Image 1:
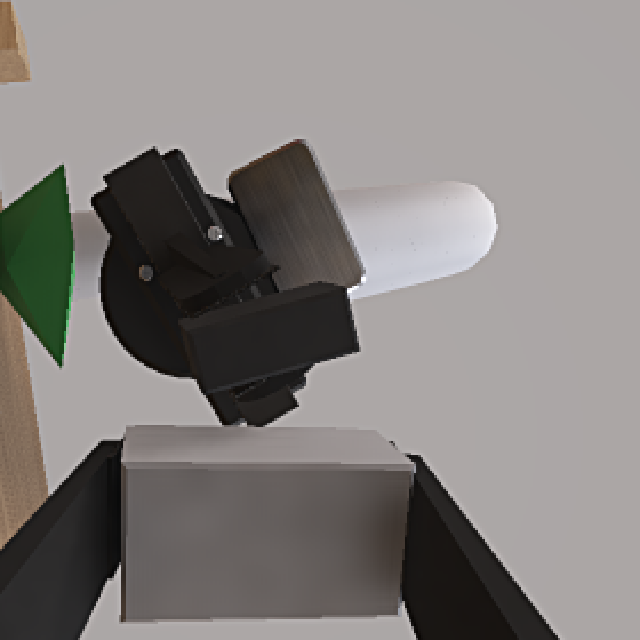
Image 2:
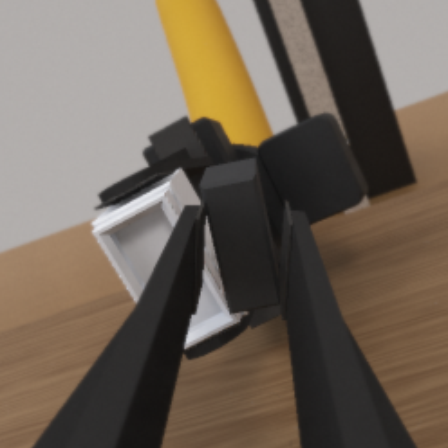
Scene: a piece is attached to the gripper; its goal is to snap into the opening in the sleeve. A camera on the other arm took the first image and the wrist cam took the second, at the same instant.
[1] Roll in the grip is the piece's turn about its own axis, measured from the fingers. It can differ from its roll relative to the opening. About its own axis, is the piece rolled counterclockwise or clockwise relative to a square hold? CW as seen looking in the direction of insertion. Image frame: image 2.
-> counterclockwise
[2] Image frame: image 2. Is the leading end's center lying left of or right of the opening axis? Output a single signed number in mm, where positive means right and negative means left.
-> +15.2
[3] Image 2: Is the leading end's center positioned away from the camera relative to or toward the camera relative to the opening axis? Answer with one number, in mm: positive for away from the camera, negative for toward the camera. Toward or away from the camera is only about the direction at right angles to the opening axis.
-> -23.8
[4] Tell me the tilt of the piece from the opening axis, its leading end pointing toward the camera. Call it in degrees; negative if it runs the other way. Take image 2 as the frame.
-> +1
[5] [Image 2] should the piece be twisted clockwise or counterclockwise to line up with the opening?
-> counterclockwise
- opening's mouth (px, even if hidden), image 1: [245, 484]
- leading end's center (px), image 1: [275, 341]
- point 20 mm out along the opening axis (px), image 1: [234, 457]
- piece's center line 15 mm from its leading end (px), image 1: [262, 333]
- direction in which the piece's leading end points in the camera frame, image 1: [0.17, 0.24, -0.96]
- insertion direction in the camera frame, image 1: [0.14, 0.24, -0.96]
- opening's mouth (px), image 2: [167, 277]
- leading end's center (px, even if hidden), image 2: [243, 220]
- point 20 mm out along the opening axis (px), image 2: [155, 304]
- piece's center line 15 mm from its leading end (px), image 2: [242, 236]
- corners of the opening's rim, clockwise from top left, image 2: [107, 236], [160, 208], [224, 317], [173, 343]
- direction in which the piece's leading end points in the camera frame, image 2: [0.00, -0.25, 0.97]
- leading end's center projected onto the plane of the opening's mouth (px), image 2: [244, 216]
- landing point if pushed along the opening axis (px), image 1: [279, 344]
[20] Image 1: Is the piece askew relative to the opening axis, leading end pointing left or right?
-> right
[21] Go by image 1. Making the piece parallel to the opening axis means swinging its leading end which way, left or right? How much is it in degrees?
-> left, 2°
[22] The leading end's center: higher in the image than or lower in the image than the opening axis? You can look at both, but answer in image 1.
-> higher
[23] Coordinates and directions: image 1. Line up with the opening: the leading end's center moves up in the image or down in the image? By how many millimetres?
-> down, 27.5 mm
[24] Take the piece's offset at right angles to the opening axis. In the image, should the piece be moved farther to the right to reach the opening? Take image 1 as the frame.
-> No
